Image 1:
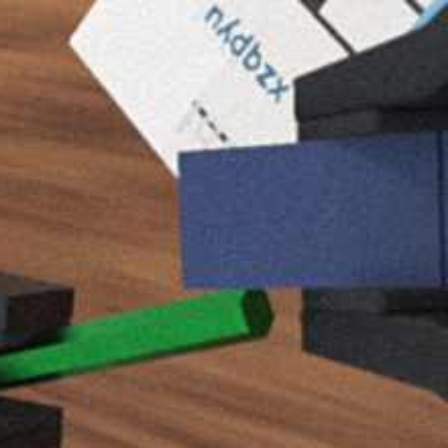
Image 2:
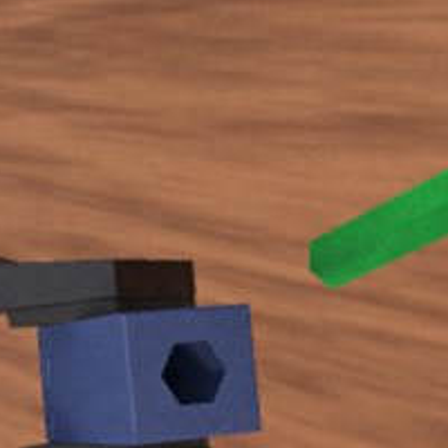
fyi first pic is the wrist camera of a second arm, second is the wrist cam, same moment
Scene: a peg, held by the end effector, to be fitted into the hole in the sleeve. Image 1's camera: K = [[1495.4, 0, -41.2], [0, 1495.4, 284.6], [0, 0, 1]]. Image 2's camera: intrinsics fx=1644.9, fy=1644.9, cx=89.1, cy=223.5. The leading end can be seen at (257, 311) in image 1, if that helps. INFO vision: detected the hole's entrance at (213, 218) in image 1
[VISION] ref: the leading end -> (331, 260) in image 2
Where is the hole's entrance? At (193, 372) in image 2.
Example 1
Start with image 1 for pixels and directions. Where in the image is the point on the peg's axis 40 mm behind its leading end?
(44, 357)
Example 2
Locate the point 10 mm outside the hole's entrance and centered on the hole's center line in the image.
(142, 222)
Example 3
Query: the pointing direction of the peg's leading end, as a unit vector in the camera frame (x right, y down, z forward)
[0.67, -0.19, -0.72]
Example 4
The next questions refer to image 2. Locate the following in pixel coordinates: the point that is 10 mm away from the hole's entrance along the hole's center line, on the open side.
(227, 370)
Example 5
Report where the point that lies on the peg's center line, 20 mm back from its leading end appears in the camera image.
(429, 211)
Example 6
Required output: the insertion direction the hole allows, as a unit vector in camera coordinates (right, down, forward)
[-0.33, 0.11, 0.94]
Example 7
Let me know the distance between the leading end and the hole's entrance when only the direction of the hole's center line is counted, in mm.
3.9 mm
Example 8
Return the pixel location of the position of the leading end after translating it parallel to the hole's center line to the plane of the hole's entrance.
(317, 263)
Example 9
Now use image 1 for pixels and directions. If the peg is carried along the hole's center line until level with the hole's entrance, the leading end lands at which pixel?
(284, 311)
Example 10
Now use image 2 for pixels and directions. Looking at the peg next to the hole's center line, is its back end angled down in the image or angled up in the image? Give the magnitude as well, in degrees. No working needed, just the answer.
Up, 10°
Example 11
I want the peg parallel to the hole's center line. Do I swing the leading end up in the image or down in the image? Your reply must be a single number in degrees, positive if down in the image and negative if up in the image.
-10
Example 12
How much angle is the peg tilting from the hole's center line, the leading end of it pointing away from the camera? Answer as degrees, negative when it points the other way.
-9
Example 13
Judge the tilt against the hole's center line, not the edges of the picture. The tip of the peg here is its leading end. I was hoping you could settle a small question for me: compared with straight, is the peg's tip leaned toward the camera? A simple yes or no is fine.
Yes
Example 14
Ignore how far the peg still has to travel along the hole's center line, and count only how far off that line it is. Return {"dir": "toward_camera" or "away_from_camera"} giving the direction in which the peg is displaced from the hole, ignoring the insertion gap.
{"dir": "away_from_camera"}
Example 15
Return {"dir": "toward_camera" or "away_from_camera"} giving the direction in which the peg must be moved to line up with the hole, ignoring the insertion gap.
{"dir": "toward_camera"}
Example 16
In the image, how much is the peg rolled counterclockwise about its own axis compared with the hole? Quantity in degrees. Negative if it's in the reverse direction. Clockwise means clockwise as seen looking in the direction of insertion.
+19
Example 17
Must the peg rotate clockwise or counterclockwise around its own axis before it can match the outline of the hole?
Clockwise
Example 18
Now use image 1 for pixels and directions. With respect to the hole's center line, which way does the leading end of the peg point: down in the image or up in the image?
Up
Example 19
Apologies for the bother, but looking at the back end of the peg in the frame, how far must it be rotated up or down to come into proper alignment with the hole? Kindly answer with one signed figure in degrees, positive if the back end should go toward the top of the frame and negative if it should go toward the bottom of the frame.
+10°
